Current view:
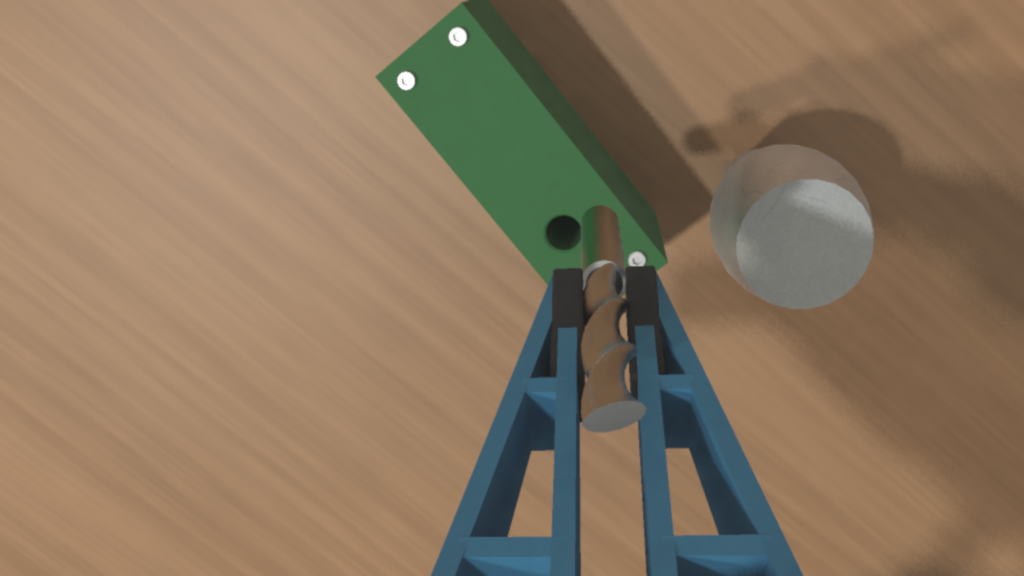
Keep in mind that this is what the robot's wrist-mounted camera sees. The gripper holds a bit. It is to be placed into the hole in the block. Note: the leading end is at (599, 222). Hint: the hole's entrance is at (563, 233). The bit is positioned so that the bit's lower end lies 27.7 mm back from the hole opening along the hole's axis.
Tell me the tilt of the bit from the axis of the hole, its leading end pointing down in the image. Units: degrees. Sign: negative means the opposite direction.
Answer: 0
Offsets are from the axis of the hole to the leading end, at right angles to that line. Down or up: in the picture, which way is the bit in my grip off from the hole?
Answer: up
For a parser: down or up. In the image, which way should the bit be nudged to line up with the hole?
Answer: down
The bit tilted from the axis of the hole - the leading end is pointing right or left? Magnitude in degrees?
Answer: left, 1°
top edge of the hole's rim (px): (564, 215)
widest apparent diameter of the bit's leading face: 30 px
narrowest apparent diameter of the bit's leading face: 29 px
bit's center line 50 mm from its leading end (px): (605, 292)
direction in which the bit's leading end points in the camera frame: [0.06, -0.30, 0.95]
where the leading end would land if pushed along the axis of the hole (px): (599, 195)
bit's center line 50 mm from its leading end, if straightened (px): (601, 293)
